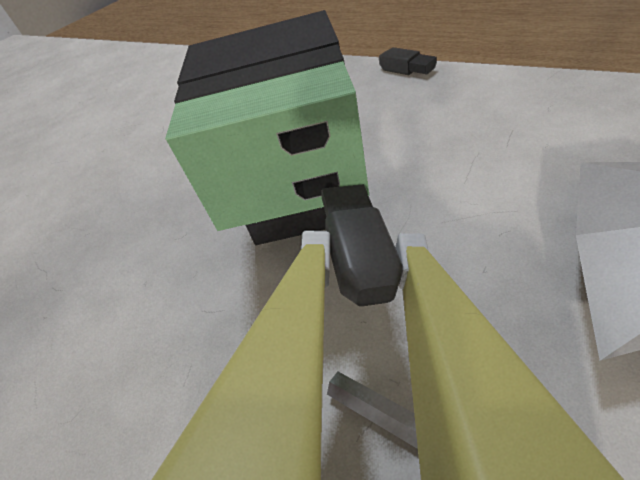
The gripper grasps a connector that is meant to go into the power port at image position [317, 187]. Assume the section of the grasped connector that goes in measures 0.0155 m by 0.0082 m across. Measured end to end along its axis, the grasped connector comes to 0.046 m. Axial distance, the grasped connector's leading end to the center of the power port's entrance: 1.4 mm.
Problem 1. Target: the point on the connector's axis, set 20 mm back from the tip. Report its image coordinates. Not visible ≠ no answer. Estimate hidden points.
(355, 232)
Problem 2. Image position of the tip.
(342, 194)
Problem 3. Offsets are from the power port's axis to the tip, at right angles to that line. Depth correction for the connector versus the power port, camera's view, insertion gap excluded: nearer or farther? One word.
nearer
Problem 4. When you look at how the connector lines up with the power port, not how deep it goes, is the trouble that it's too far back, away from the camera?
Yes
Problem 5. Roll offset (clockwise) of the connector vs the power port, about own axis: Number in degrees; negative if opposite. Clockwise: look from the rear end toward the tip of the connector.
+11
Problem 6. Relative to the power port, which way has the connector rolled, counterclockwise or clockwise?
Clockwise
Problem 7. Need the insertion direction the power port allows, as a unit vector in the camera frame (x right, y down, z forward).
[-0.12, -0.71, 0.69]
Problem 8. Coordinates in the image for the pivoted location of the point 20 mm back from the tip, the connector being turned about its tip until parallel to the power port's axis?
(352, 232)
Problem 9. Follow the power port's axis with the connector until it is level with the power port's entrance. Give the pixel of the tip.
(341, 192)
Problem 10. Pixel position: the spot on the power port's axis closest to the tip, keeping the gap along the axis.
(317, 189)
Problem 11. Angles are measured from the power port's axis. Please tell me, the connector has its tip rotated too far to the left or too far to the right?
Too far to the left.
